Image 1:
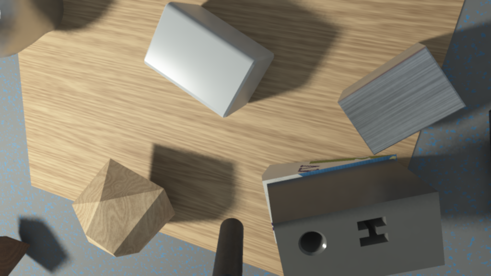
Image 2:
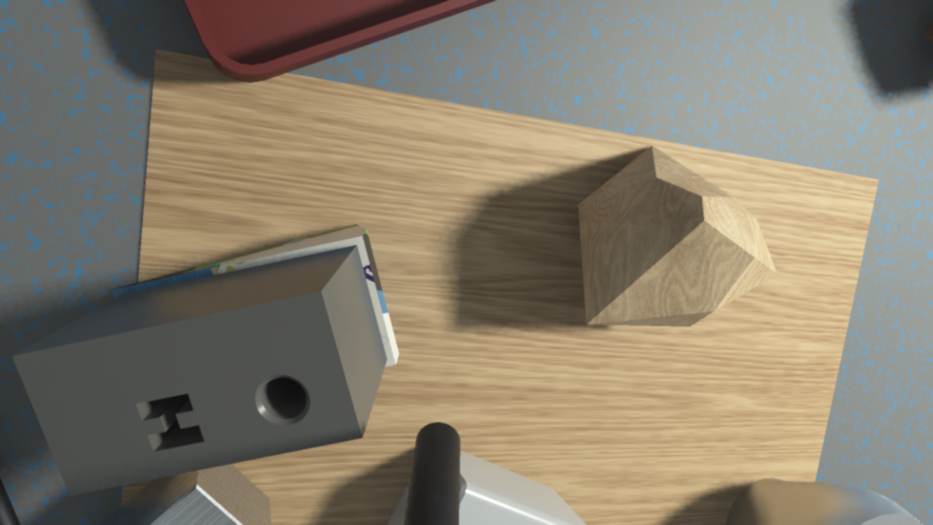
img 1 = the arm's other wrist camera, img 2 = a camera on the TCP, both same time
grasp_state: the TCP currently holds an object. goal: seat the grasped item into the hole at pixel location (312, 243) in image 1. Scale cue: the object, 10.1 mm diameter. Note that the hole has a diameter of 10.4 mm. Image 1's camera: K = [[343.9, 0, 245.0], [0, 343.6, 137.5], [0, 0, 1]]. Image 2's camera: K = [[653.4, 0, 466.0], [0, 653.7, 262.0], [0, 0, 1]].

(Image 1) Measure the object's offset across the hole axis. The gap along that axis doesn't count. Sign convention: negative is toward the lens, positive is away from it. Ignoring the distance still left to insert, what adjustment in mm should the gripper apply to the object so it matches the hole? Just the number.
14
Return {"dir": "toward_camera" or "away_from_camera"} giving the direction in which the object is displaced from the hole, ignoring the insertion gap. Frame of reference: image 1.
{"dir": "toward_camera"}
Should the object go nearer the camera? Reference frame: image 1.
No
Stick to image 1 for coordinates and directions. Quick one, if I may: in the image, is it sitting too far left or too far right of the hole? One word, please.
left
